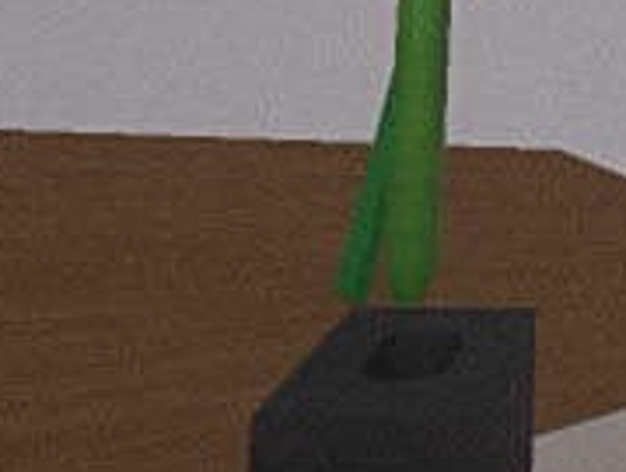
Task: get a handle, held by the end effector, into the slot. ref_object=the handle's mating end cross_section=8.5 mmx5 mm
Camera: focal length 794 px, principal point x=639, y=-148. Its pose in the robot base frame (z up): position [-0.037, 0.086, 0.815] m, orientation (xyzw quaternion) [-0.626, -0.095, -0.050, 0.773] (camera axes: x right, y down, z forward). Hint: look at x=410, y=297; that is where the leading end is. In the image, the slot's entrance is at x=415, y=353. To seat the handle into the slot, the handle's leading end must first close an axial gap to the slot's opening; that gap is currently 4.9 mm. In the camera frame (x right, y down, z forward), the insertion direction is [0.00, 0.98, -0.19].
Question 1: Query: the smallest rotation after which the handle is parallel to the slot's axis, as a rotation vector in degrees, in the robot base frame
[0, 0, 0]

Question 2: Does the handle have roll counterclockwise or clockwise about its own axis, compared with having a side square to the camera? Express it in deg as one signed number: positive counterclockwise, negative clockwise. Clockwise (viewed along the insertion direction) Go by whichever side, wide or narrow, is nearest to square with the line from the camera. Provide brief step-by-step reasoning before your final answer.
Across its leading end, its midline runs from x=396, y=297 to x=424, y=297
Square to the camera, that would run from x=395, y=299 to x=425, y=296
So it's rolled about 15° clockwise
Final answer: -15

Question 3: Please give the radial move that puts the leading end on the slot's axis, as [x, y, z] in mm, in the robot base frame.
[1.2, -1.3, 0.2]

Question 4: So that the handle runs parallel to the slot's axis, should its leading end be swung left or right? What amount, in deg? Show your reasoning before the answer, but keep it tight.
Leading end at x=410, y=297
20 mm back along its center line: x=420, y=102
If it were straight, that would be at x=420, y=102
The difference has a component of 0.0 px right
At about 9.31 px/mm, that's 0.0 / 9.31 = 0.0 mm
Its tail end leans asin(0.0 / 20) = 0° that way
Final answer: 0°

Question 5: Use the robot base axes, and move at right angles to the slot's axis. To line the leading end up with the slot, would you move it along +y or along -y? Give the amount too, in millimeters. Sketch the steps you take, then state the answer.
Move right ≈ 0.8 mm, along [0.93, 0.29, 0.21]
Move to the far side ≈ -1.6 mm, along [-0.29, 0.96, -0.04]
y: 0.8 × 0.29 + -1.6 × 0.96 = -1.3 mm
Final answer: -y, 1.3 mm

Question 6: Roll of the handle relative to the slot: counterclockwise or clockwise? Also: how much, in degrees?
0°

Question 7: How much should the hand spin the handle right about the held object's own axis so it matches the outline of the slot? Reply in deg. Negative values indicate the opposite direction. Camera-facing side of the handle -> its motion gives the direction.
0

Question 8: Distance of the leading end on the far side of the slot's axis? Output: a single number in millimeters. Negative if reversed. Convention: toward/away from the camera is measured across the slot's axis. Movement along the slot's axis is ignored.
+1.6

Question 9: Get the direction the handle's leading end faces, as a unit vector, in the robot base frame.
[0.21, 0.02, -0.98]

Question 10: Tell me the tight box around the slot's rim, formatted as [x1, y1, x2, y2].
[363, 329, 463, 381]

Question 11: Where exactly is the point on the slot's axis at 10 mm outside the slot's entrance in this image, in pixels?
x=420, y=249

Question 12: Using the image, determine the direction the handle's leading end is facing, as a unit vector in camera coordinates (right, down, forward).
[0.00, 0.98, -0.19]

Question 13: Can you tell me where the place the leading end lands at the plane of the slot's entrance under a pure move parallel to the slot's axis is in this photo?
x=408, y=347
